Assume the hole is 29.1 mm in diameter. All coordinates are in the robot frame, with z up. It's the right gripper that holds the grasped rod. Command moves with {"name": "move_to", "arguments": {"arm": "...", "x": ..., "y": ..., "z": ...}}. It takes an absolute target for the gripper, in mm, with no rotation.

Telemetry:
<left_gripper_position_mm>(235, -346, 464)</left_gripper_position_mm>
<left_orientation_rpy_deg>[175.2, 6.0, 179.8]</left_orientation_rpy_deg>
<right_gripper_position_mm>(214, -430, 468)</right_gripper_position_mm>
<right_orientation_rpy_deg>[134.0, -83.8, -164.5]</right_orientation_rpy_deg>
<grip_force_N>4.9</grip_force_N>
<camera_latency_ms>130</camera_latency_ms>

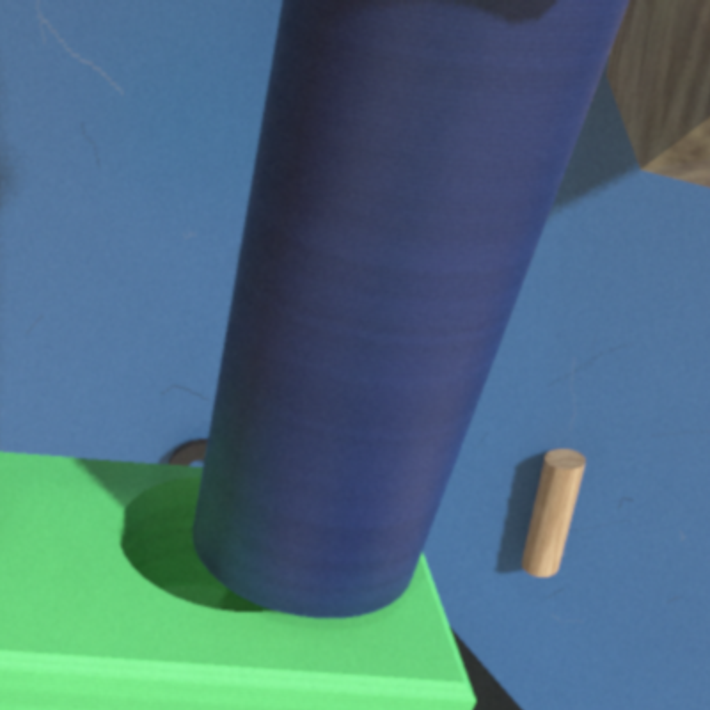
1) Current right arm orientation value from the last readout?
[134.0, -83.8, -164.5]
